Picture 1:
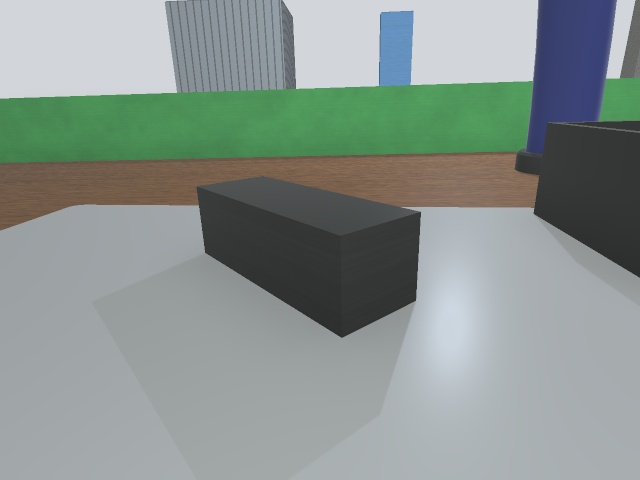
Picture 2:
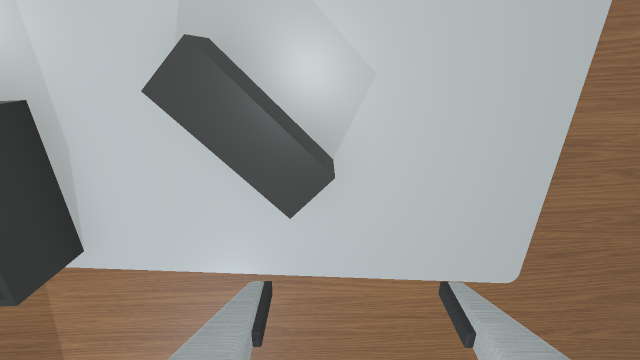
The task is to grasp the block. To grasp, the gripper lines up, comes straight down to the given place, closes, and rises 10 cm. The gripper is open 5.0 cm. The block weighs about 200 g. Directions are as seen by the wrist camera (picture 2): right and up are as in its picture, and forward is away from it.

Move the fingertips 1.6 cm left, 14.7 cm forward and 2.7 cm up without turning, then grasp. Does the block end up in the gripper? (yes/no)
no
